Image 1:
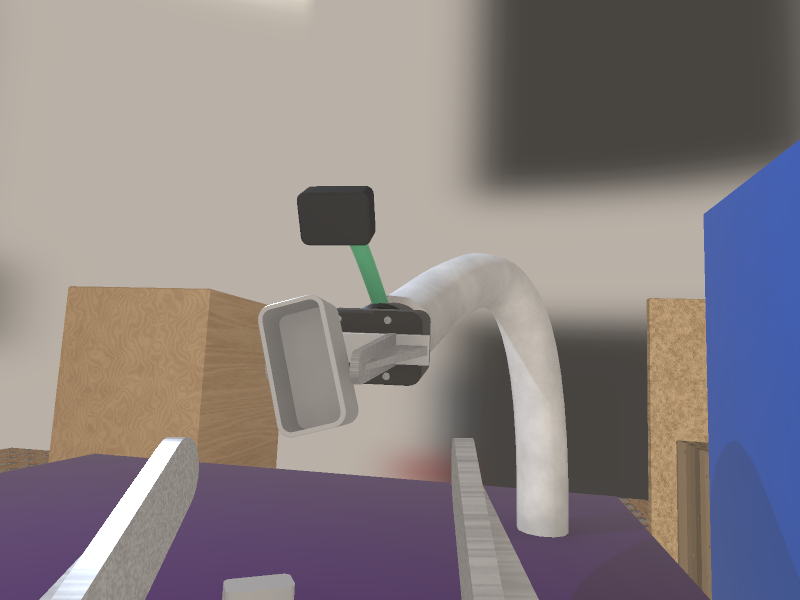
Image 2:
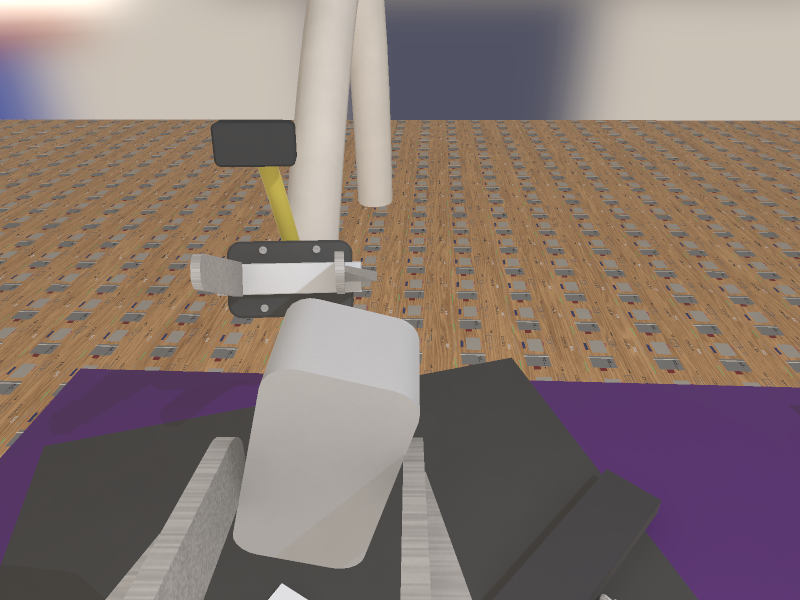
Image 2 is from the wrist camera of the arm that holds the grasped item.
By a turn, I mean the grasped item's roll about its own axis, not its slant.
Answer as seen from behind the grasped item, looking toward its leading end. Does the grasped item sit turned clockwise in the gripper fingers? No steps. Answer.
yes
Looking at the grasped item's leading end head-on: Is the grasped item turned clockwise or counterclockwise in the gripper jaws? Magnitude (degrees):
counterclockwise, 16°
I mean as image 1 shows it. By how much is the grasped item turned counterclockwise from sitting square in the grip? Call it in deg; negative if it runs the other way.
16
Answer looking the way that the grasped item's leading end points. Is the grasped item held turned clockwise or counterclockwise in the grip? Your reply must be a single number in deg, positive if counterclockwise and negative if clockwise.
-16
